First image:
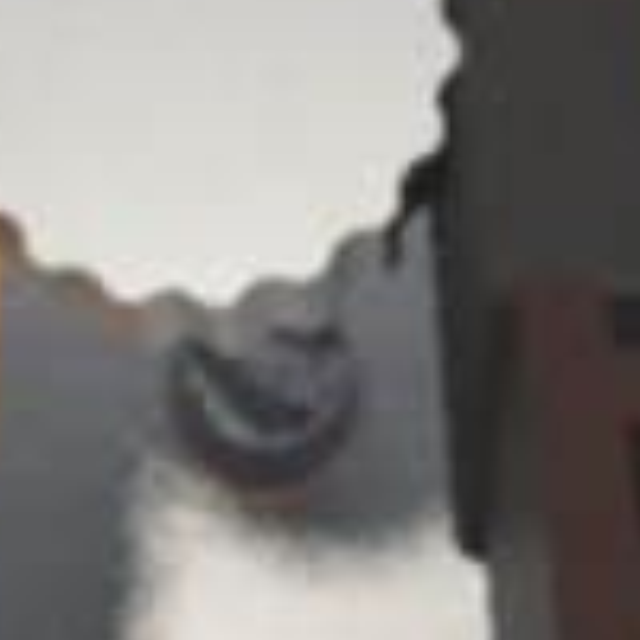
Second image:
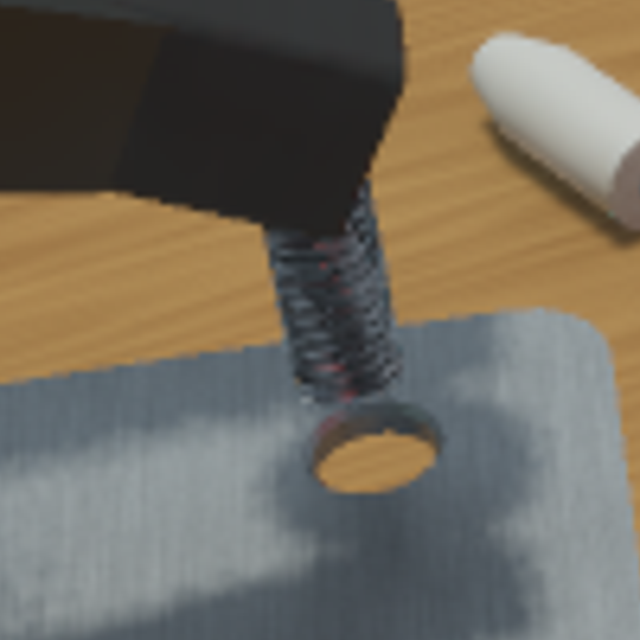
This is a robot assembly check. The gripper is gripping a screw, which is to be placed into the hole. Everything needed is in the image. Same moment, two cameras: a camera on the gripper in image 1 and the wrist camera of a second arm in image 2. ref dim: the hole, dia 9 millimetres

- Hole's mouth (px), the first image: [266, 391]
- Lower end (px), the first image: [266, 364]
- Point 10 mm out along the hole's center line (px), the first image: [265, 324]
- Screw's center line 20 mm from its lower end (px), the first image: [233, 213]
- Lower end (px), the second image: [349, 376]
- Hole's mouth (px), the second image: [372, 446]
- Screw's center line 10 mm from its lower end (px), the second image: [325, 256]
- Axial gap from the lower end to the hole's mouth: 6.5 mm
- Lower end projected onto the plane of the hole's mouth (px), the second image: [363, 448]
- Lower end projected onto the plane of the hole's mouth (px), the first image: [266, 406]

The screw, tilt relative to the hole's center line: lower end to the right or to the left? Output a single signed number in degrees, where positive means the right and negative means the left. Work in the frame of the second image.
0

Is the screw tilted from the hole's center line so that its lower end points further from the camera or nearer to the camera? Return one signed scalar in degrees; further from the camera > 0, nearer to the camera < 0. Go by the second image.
-4
